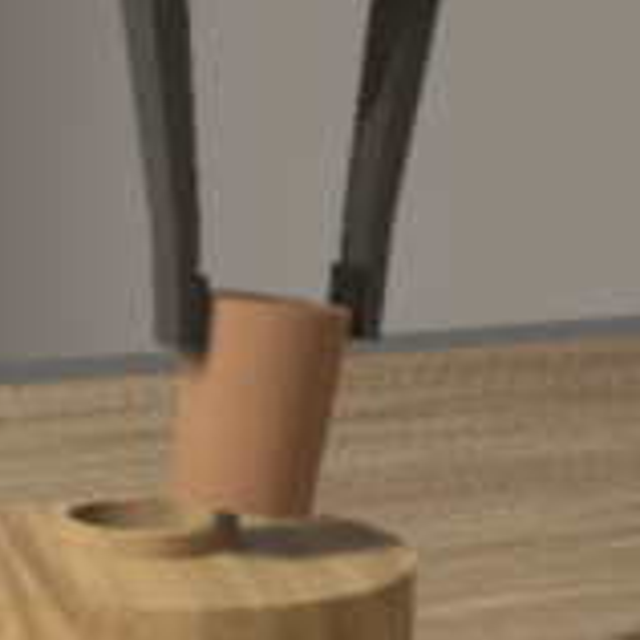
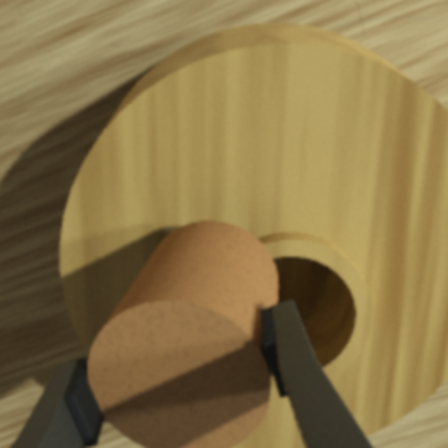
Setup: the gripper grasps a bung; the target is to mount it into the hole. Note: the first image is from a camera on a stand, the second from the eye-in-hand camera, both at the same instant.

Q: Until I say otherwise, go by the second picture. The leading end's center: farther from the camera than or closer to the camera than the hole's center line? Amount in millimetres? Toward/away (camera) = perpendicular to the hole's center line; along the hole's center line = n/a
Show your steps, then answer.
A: The second picture: leading end at (213,282), hole at (288,319)
The first picture: leading end at (239,504), hole at (143,514)
Let g be the gap along the axis, d the offset away from the second picture's camera, and s the offset to the right in the second picture
s ≈ -17.6 mm
In the second picture it looks -11.5 mm out along the axis: 0.44 g + 0.89 d + 0.09 s = -11.5
In the first picture it looks 2.6 mm out along the axis: 0.98 g + 0.2 d - 0.05 s = 2.6
Solving: g = 4.5 mm, d = -13.4 mm
=> 13.4 mm closer
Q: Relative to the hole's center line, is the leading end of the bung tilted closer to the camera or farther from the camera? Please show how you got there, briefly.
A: Leading end at (213,282)
30 mm back along its center line: (191,345)
If it were straight, that would be at (210,340)
The difference has a component of 4.7 px farther from the camera
At about 4.4 px/mm, that's 4.7 / 4.4 = 1.1 mm
Its rear end leans asin(1.1 / 30) = 2° that way, so its leading end points closer to the camera
=> Closer
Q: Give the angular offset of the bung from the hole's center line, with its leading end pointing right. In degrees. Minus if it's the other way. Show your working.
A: Leading end at (213,282)
30 mm back along its center line: (191,345)
If it were straight, that would be at (210,340)
The difference has a component of 20.3 px left
At about 4.95 px/mm, that's 20.3 / 4.95 = 4.1 mm
Its rear end leans asin(4.1 / 30) = 8° that way, so its leading end points right
=> 8
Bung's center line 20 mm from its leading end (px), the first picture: (253,412)
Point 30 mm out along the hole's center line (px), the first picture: (146,378)
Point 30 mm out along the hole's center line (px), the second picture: (298,380)
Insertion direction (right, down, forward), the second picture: [-0.01, -0.46, 0.89]
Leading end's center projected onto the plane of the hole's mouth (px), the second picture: (213,274)
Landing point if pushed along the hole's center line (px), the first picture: (238,525)
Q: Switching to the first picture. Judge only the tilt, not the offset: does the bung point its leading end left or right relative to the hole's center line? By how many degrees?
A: 7 deg left
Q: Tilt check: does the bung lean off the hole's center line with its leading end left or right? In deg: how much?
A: 7 deg left
